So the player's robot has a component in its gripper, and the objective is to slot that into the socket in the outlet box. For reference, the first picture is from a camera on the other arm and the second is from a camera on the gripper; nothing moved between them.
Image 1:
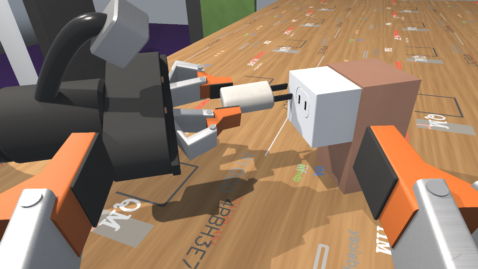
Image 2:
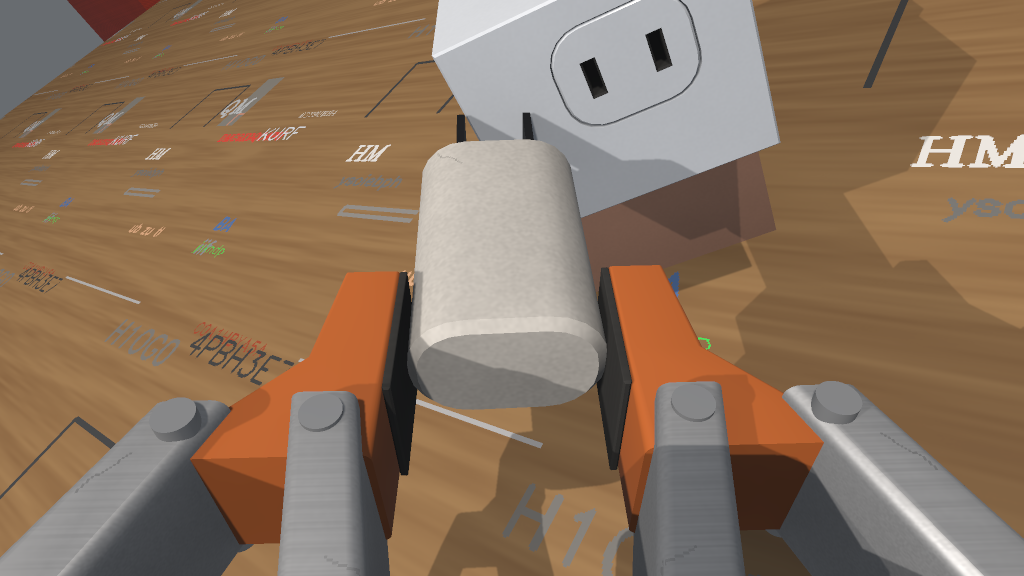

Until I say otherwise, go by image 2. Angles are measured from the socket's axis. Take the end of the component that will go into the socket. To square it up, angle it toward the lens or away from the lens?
Away from the lens
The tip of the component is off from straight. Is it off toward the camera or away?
toward
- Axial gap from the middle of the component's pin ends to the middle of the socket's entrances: 0 mm
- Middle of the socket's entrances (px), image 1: (302, 102)
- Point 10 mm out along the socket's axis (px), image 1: (290, 104)
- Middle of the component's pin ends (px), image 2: (493, 127)
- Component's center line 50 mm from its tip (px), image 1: (235, 99)
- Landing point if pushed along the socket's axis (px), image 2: (493, 126)
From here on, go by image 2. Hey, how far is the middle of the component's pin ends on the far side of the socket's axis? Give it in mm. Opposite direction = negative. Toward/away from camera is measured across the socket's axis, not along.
+7
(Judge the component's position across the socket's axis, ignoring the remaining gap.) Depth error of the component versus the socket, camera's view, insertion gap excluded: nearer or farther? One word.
farther
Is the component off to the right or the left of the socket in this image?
The left
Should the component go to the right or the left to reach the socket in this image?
The right
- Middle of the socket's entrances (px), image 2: (626, 64)
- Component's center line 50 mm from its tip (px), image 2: (504, 308)
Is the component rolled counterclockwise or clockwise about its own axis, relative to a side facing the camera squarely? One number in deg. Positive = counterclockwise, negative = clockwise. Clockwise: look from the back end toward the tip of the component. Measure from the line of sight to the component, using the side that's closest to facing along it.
-1.3
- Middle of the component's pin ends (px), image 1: (289, 91)
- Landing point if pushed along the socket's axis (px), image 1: (290, 91)
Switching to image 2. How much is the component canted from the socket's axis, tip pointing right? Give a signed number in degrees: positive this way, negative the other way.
-0.5
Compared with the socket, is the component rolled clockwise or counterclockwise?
Clockwise
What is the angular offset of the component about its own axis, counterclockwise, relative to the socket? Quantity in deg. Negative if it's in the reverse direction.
-23.9
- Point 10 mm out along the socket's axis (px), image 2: (635, 89)
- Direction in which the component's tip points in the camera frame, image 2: [-0.05, -0.70, 0.72]
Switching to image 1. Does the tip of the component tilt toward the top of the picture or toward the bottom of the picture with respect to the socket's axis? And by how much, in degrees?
Up, 1.6 deg
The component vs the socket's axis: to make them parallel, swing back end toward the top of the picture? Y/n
Yes
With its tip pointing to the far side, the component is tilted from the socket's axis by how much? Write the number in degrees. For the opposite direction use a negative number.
-0.6
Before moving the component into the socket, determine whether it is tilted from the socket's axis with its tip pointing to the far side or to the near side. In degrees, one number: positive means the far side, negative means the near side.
-0.6
